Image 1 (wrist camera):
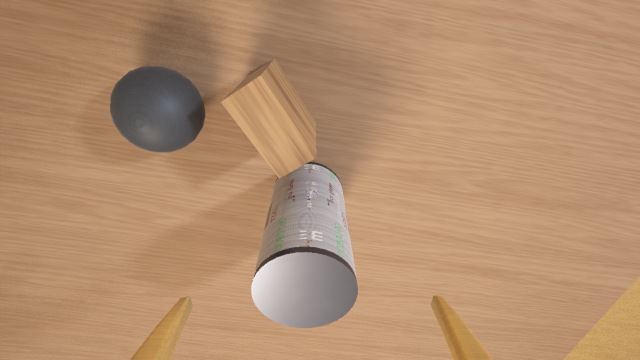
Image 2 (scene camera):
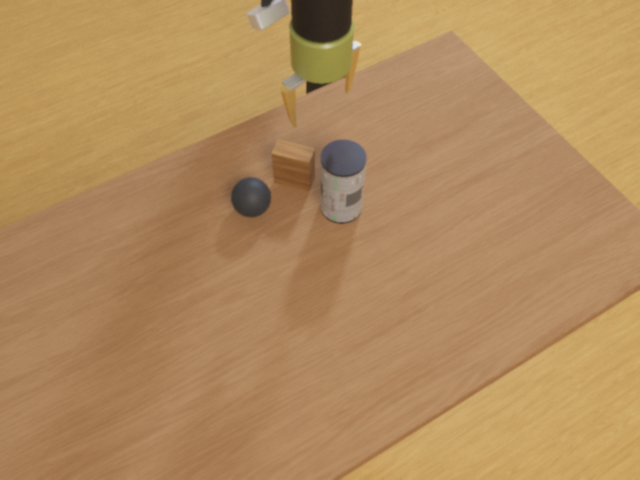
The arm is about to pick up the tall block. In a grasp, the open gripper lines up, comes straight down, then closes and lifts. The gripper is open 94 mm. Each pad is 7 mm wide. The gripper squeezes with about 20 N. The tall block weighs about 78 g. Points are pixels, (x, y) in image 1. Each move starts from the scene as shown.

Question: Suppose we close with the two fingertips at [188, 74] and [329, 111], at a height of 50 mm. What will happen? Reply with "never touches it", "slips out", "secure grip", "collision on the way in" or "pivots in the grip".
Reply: slips out

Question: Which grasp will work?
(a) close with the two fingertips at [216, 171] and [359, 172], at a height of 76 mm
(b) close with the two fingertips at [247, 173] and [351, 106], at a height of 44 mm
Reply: (b)
